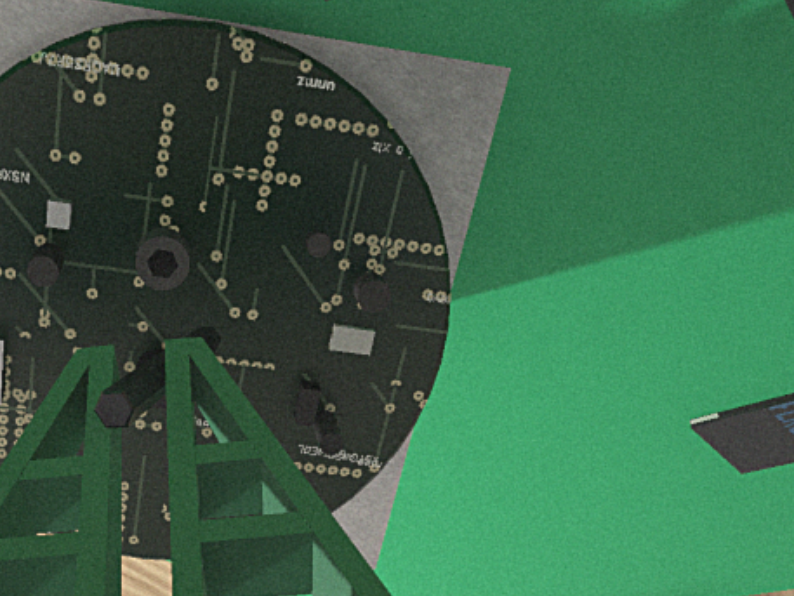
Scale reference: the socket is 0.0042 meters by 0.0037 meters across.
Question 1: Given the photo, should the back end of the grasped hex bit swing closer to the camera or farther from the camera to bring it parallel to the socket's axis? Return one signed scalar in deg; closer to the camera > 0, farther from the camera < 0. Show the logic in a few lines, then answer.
Tip at [207, 339]
30 mm back along its center line: [146, 385]
If it were straight, that would be at [215, 445]
The difference has a component of 55.0 px closer to the camera
At about 9.74 px/mm, that's 55.0 / 9.74 = 5.6 mm
Its back end leans asin(5.6 / 30) = 11° that way, so its tip points farther from the camera
Answer: -11

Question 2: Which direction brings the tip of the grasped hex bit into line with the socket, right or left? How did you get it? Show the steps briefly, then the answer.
Tip at [207, 339], socket at [162, 263]
Gap along the axis ≈ 14.6 mm
Pushed straight in, it lands at [204, 303]
Its miss has a component of 41.8 px right
Scale that way ≈ 7.44 px/mm
Offset = 41.8 / 7.44 = 5.6 mm
Answer: left

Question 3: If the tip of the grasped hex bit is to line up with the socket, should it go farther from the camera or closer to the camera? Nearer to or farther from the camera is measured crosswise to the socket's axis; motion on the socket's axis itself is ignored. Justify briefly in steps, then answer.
Tip at [207, 339], socket at [162, 263]
Gap along the axis ≈ 14.6 mm
Pushed straight in, it lands at [204, 303]
Its miss has a component of 40.0 px farther from the camera
Scale that way ≈ 7.32 px/mm
Offset = 40.0 / 7.32 = 5.5 mm
Answer: closer

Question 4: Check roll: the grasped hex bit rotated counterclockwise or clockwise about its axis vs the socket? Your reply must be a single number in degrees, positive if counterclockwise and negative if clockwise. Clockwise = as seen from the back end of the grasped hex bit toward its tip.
+13

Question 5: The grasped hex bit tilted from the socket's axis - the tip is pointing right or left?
right

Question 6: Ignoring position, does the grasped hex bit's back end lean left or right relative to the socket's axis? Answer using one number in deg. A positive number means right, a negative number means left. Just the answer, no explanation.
-12

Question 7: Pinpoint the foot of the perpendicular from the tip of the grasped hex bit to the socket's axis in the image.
[160, 296]

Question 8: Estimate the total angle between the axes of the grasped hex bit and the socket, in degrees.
17°
